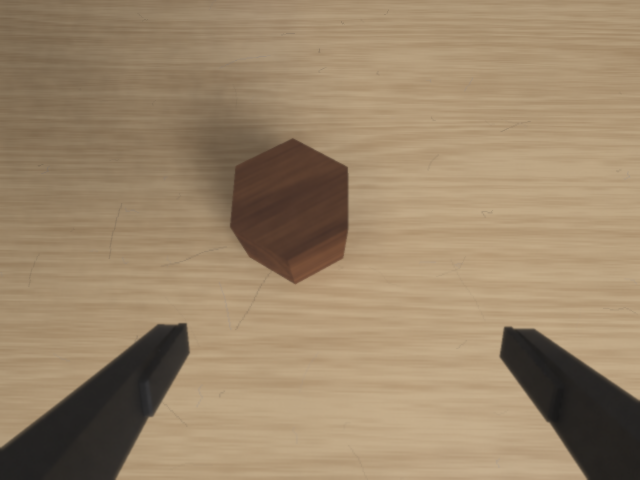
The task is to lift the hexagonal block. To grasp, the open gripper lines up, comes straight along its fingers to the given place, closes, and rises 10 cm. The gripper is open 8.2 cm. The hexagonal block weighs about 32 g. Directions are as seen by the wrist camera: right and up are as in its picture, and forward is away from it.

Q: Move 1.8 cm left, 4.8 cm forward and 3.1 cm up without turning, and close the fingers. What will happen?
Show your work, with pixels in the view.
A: Open fingertips: [183, 226] and [396, 227]
Their height above the table: 2.0 cm
Way in: clear.
The fingers overlap it by 2.4 cm from their tips.
Width at the pads: 3.9 cm
Once gripped, the pads press on it head-on.
Weight: about 32 g
Center of mass: [294, 216]
The pads can hold that.
Answer: It's held firmly, and lifts cleanly.

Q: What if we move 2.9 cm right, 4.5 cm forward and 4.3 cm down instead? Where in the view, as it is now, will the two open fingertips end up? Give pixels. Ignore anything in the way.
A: [305, 423] and [525, 426]

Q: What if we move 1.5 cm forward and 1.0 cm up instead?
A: [205, 292] and [478, 295]

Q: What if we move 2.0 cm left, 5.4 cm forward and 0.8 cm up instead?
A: [183, 284] and [389, 286]

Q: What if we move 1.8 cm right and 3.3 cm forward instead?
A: [271, 314] and [510, 317]

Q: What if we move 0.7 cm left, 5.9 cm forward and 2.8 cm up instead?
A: [218, 235] and [418, 236]

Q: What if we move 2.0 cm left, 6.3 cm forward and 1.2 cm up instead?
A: [189, 272] and [385, 274]

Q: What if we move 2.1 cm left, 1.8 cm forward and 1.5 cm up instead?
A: [139, 276] and [405, 278]
